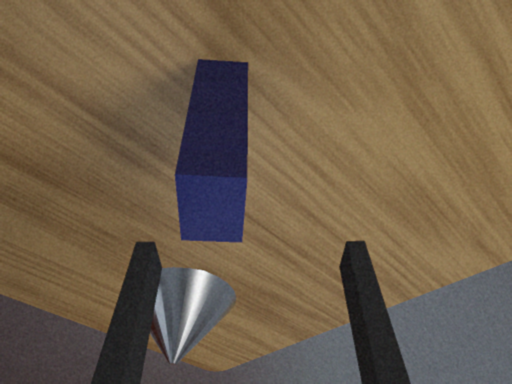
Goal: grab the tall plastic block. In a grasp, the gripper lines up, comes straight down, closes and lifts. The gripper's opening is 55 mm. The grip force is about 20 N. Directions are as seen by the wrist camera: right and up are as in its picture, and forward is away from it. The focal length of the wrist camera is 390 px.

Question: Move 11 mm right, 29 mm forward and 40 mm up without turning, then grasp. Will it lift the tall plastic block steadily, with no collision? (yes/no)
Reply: no

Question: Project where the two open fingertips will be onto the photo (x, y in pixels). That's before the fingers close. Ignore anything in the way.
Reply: [207, 136] and [354, 136]

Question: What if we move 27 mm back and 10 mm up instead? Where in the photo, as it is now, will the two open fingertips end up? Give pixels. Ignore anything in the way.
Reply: [129, 229] and [368, 228]

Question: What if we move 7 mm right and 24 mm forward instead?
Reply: [196, 244] and [348, 243]
